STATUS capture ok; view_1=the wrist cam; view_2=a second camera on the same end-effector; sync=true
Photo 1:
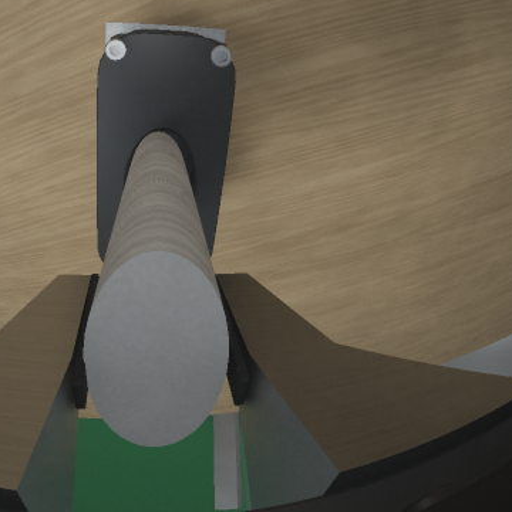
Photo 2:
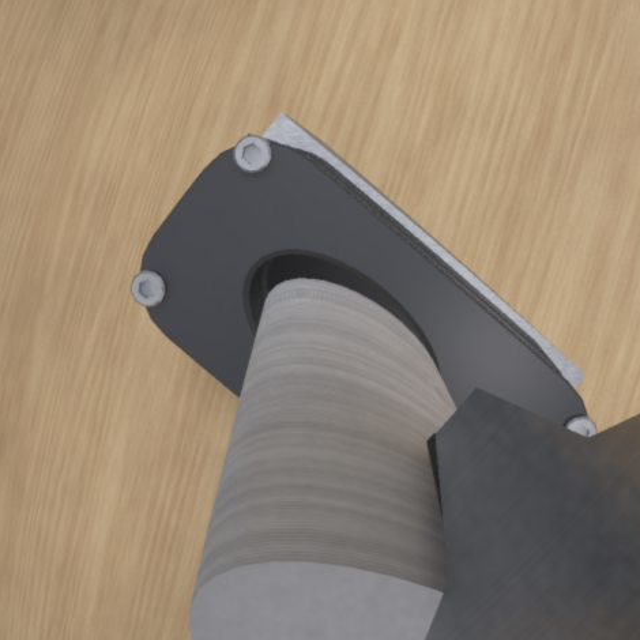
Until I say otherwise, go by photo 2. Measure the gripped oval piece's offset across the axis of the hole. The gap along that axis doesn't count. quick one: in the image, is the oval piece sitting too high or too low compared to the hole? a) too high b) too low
b
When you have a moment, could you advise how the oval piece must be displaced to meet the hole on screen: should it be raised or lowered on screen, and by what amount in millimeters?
Raised, 1 mm
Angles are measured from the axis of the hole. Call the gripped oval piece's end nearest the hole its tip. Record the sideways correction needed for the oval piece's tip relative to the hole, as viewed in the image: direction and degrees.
Right, 7°
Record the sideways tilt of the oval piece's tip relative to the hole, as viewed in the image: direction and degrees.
Left, 7°
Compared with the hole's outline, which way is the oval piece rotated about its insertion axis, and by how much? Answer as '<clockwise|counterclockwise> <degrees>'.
counterclockwise 2
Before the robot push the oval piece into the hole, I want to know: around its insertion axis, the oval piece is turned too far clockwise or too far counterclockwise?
Too far counterclockwise
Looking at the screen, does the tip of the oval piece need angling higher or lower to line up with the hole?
Lower
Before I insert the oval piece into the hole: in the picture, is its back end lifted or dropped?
Dropped
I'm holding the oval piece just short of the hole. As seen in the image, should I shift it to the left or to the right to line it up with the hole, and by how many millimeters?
To the left, 3 mm
